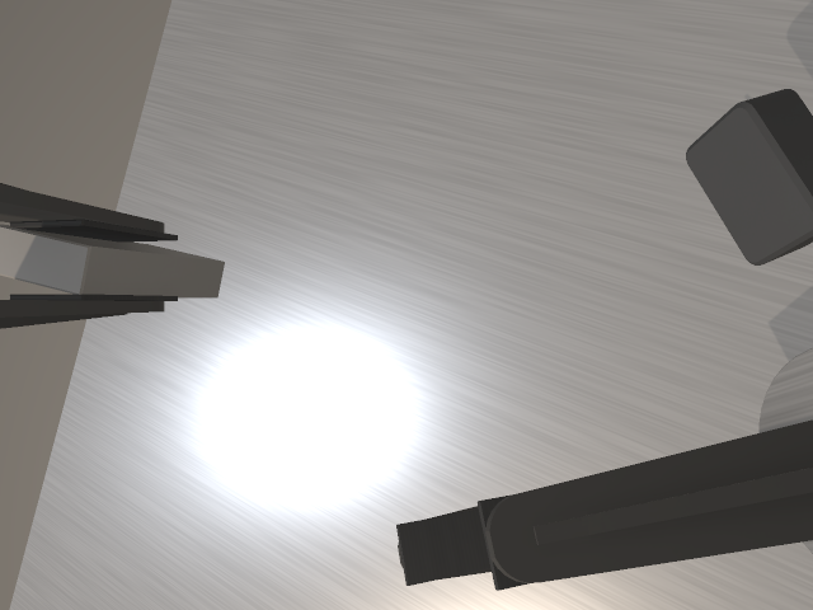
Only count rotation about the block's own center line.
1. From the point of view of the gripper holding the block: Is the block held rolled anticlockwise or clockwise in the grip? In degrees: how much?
13° clockwise

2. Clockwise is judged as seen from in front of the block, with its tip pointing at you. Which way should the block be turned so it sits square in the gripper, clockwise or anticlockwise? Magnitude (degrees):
13° clockwise

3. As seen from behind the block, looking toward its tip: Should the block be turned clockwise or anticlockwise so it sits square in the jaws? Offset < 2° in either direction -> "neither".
Anticlockwise

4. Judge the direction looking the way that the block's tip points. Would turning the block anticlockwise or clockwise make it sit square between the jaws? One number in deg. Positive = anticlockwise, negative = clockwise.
13
